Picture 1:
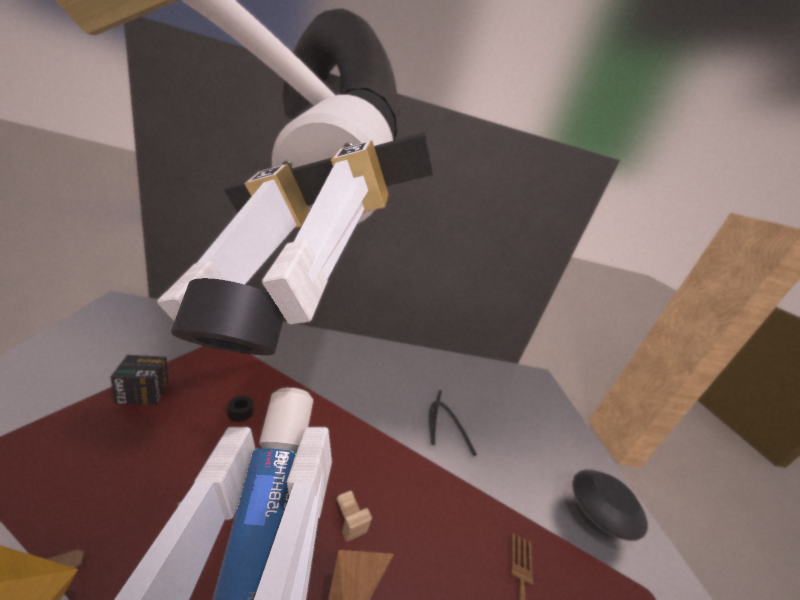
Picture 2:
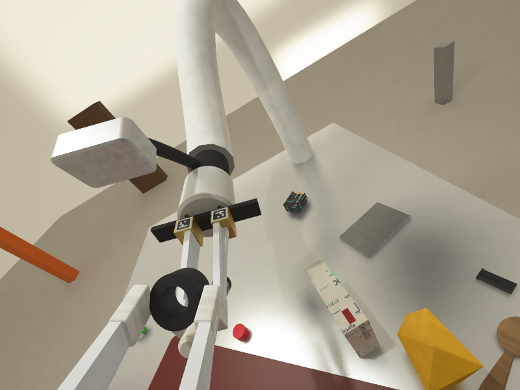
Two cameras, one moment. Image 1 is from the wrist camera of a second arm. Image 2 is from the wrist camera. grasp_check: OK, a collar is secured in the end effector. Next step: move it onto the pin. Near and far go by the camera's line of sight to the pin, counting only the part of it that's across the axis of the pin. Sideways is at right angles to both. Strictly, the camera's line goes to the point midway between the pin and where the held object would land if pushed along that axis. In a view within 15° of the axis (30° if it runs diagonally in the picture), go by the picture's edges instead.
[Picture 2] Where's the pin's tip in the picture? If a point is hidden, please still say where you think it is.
x=188, y=350

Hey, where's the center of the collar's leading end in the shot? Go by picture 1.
x=225, y=344

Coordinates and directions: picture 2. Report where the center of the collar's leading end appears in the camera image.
x=188, y=292

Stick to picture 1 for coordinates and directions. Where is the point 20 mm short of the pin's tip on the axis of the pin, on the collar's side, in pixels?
x=305, y=340

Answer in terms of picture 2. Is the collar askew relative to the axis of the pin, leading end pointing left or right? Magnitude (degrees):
right, 11°

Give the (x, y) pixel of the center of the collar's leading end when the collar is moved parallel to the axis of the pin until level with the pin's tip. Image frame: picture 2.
x=190, y=290

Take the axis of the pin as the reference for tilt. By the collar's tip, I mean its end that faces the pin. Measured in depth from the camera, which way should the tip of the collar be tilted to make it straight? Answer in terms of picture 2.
Toward the camera

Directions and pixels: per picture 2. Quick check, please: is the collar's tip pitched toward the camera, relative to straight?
No

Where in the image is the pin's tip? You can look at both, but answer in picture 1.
x=294, y=392

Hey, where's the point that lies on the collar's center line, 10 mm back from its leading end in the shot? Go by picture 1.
x=236, y=310

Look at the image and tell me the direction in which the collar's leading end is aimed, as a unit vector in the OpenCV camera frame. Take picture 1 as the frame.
[-0.12, 0.93, -0.34]

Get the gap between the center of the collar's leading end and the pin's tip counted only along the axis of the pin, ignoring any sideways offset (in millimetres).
2.8 mm

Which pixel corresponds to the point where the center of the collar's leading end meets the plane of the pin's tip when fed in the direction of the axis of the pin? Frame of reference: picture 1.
x=222, y=354

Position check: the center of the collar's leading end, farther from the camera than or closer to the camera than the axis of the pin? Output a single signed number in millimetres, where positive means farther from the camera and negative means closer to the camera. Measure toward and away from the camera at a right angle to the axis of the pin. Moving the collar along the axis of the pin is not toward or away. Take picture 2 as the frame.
-30.4

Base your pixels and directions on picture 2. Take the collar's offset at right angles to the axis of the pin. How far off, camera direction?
30.4 mm too close to the camera.
